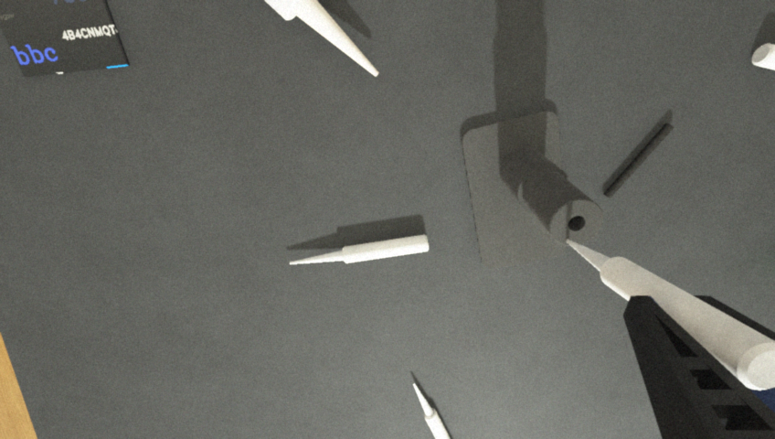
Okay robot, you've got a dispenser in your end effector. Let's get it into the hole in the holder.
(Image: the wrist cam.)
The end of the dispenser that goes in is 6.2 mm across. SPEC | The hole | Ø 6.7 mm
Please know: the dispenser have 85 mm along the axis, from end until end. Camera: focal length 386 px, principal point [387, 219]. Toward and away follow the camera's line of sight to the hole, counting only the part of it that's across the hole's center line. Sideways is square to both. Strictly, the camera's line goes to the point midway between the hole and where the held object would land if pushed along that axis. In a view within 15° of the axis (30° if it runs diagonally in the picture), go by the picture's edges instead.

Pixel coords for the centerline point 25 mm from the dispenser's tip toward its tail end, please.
[599, 261]

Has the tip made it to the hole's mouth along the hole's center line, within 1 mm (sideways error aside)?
yes

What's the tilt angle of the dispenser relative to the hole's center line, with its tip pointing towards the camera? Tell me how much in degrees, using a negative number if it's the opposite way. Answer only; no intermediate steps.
-10

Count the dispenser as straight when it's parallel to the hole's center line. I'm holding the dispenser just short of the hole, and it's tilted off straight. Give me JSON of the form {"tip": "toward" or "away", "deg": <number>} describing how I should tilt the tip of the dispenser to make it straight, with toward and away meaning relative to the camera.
{"tip": "toward", "deg": 10}

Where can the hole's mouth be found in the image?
[576, 223]

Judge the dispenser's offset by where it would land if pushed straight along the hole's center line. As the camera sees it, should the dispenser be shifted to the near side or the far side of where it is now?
the near side

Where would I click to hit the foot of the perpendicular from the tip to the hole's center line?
[577, 223]

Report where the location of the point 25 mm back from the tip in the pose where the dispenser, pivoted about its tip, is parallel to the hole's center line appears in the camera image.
[598, 275]

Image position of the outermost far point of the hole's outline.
[581, 228]

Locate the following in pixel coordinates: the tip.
[567, 240]

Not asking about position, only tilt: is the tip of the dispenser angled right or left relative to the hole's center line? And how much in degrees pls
8 deg left

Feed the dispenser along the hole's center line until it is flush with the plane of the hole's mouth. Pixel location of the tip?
[567, 240]

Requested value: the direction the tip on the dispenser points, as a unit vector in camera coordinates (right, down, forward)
[0.02, -0.22, 0.97]

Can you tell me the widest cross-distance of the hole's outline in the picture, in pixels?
18

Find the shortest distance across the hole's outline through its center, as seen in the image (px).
14

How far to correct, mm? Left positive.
-7 mm

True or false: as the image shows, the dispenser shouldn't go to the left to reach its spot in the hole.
True

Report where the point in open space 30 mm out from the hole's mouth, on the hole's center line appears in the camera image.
[617, 264]
